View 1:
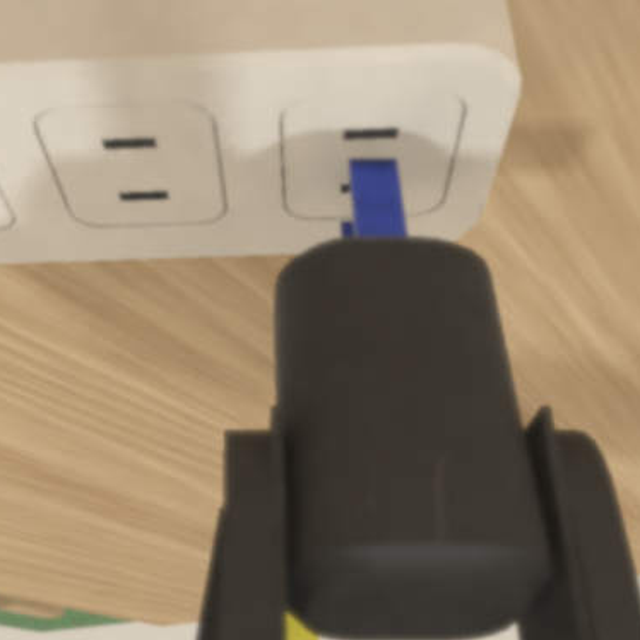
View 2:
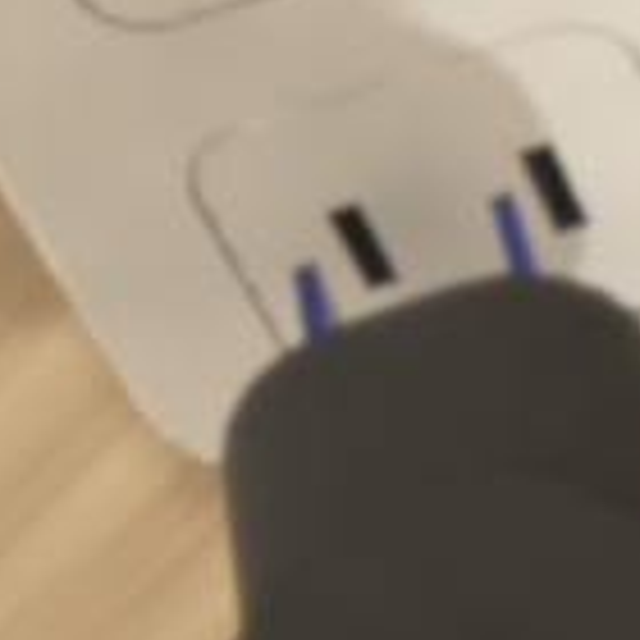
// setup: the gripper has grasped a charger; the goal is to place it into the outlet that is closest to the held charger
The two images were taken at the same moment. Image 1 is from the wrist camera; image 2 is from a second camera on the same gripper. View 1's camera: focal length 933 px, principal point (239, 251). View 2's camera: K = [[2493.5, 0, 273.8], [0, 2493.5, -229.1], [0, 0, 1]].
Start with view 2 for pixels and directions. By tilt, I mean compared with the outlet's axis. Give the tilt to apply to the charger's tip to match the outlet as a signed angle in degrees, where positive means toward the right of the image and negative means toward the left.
+8°

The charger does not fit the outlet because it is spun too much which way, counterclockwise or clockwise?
clockwise

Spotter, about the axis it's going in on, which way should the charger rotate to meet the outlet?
Counterclockwise

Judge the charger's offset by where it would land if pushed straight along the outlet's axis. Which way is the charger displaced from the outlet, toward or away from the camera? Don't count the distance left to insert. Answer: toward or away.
away

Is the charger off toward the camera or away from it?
away

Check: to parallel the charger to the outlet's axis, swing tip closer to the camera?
Yes

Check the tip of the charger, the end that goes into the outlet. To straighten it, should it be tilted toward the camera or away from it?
Toward the camera

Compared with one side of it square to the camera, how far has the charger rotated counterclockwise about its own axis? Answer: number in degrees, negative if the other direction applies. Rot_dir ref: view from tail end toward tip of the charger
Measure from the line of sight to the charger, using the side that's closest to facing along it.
8

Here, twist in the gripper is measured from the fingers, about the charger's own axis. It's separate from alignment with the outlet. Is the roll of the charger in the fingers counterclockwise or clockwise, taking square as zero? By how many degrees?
0 deg
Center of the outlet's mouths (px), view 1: (368, 161)
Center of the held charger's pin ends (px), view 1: (366, 192)
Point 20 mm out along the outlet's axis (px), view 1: (379, 292)
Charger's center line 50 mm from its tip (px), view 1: (407, 550)
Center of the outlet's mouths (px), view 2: (457, 218)
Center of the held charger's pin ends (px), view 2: (416, 263)
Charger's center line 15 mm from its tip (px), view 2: (457, 434)
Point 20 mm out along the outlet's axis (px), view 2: (468, 460)
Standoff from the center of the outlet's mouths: 3 mm
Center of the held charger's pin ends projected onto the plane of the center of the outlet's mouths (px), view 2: (416, 227)
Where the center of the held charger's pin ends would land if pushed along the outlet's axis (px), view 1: (365, 173)

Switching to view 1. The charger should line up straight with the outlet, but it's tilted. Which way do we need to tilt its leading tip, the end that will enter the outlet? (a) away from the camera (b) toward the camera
b
